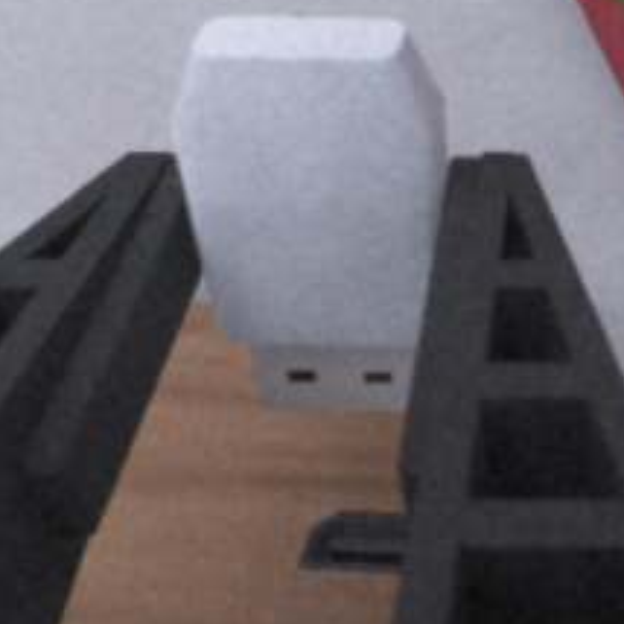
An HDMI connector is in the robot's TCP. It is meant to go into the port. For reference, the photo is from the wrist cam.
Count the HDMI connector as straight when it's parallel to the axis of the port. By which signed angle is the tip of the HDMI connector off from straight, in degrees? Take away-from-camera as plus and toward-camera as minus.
-3°
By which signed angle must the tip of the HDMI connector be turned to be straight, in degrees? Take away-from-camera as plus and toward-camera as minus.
+3°
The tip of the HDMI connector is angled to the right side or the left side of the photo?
It is angled to the left side.
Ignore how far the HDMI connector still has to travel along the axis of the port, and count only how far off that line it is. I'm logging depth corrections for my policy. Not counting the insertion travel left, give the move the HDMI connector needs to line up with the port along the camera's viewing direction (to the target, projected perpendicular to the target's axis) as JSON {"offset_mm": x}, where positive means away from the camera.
{"offset_mm": 1}
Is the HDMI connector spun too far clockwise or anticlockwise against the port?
anticlockwise
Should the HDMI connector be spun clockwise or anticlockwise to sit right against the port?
clockwise
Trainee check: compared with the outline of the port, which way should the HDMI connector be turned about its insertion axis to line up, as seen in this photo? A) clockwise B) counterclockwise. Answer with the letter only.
A
